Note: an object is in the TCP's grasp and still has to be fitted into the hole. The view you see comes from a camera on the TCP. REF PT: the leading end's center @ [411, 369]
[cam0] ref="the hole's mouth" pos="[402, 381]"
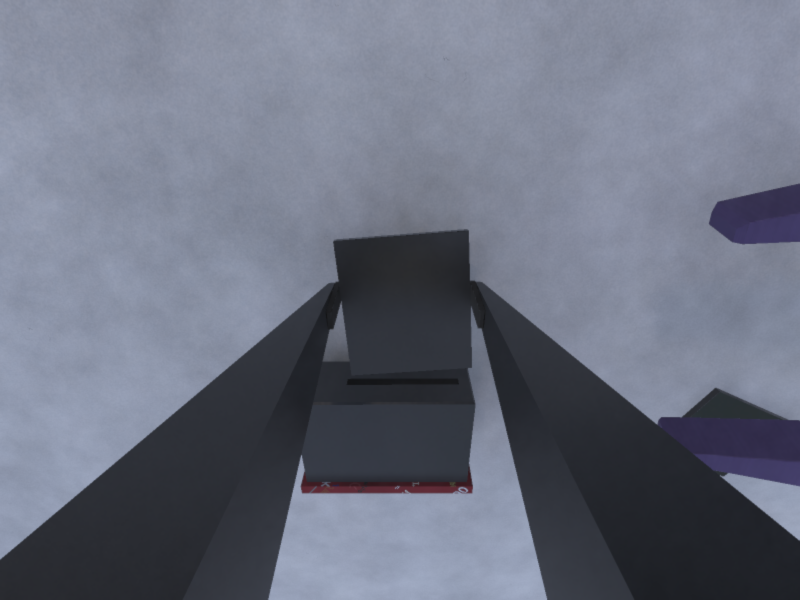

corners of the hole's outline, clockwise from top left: [347, 378], [457, 378], [459, 384], [346, 384]
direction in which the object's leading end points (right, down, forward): [0.08, 0.94, 0.33]
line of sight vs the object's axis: 61°
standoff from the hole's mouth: 13.9 mm
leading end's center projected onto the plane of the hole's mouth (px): [411, 394]

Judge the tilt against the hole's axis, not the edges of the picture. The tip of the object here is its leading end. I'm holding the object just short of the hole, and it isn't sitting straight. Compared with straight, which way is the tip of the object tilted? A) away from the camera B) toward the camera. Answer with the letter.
B

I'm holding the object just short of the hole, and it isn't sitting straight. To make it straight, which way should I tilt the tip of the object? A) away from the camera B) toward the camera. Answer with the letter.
A

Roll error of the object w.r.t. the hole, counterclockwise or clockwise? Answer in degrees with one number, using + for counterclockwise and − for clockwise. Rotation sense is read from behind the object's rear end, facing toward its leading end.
0

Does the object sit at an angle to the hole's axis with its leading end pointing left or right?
right

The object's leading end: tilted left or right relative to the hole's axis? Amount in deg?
4° right

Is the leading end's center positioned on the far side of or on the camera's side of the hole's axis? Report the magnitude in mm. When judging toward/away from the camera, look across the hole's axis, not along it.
8.6 mm to the camera's side

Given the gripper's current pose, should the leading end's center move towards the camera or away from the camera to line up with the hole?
away
